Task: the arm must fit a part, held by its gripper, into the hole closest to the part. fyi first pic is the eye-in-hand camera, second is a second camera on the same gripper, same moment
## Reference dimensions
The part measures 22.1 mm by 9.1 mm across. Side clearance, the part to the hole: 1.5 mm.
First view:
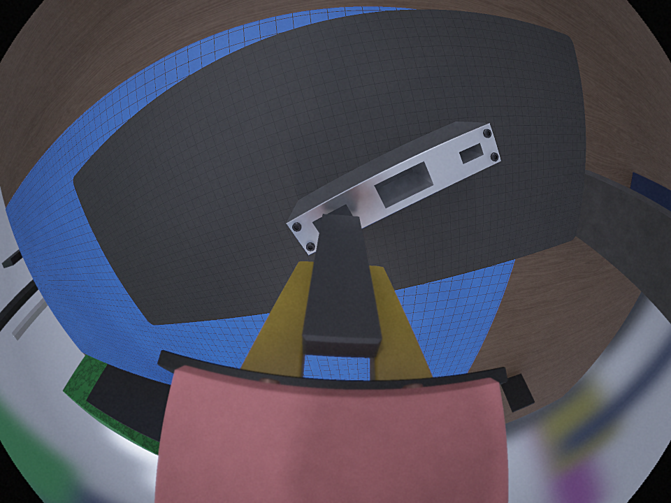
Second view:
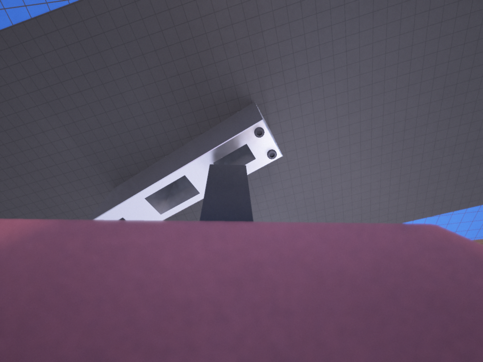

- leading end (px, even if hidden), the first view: (340, 221)
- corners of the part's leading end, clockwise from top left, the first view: (324, 215), (357, 217), (355, 227), (323, 225)
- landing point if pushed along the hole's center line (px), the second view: (227, 165)
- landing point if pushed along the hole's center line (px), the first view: (340, 216)
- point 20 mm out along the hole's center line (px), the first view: (332, 234)
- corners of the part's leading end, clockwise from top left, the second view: (211, 165), (244, 165), (243, 175), (211, 174)
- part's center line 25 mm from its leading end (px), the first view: (340, 239)
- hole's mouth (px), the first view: (333, 220)
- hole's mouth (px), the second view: (234, 160)
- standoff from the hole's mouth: 0.008 m
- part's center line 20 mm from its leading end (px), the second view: (227, 187)
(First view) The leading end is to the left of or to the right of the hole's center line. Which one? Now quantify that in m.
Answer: 0.004 m right
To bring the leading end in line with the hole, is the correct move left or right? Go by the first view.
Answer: left
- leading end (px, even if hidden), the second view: (227, 170)
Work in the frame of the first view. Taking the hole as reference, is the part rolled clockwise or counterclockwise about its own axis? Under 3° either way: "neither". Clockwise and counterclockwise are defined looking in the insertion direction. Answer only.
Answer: clockwise
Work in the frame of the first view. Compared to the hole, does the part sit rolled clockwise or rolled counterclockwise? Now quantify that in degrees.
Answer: 34° clockwise
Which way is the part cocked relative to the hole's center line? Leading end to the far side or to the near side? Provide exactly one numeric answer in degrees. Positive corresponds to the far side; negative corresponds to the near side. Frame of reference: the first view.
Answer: 0
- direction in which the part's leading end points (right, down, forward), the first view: [0.01, -0.49, 0.87]
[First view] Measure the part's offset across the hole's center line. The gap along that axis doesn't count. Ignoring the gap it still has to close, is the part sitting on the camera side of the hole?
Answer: Yes
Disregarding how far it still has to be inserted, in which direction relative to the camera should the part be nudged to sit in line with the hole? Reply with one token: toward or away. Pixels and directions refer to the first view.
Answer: away
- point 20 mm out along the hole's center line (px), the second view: (235, 175)
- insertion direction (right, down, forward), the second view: [-0.04, -0.50, 0.86]
